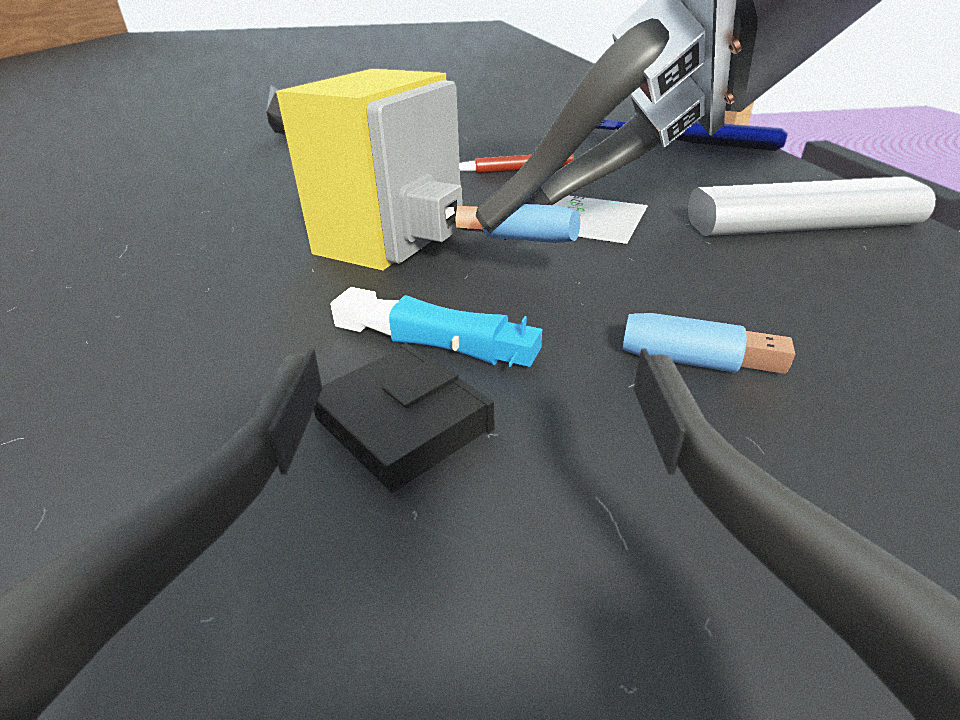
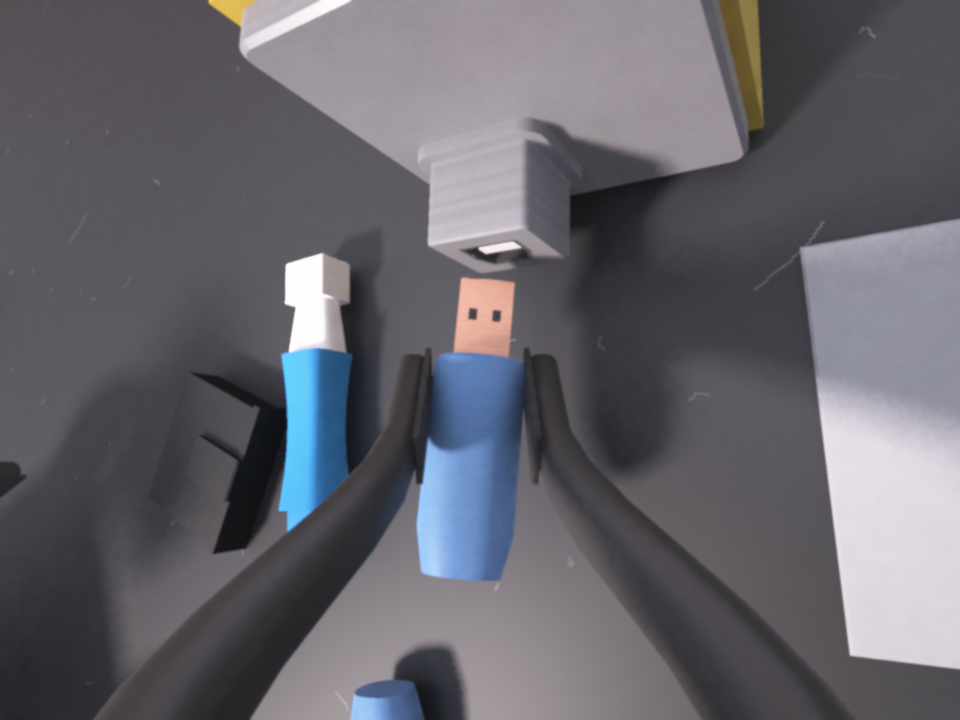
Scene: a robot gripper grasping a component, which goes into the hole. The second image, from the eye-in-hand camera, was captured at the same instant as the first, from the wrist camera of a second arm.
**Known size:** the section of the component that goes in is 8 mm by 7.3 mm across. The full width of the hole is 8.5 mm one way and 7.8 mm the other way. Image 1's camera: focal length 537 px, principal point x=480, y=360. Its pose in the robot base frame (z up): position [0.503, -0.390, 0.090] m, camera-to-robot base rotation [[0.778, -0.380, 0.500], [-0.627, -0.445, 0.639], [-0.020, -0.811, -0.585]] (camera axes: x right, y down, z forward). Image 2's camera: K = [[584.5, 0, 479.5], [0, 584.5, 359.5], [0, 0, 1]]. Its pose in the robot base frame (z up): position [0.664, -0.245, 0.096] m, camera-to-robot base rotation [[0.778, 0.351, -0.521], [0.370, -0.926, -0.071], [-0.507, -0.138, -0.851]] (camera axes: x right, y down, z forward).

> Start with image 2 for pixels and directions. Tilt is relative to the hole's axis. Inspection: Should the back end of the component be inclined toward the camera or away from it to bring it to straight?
The back end should be inclined 5° away from the camera.

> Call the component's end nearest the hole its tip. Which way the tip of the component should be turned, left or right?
It should be turned to the left.

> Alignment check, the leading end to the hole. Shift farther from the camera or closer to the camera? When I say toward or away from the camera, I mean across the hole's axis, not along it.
closer

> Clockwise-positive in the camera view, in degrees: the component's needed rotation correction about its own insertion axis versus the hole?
-30°

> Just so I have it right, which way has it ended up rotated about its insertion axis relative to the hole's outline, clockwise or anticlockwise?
Clockwise

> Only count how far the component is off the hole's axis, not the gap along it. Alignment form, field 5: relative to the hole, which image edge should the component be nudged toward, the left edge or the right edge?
Right edge
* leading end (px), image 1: x=461, y=218
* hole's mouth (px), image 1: x=451, y=213
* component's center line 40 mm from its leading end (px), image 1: x=567, y=225
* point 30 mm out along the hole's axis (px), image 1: x=527, y=226
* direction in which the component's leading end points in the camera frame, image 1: [-0.88, -0.17, 0.45]
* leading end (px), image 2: x=487, y=287
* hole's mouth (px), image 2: x=500, y=253
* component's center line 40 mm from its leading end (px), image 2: x=463, y=555
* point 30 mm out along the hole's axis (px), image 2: x=496, y=449
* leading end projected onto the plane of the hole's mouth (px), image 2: x=488, y=255
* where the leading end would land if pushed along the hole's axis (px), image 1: x=448, y=216
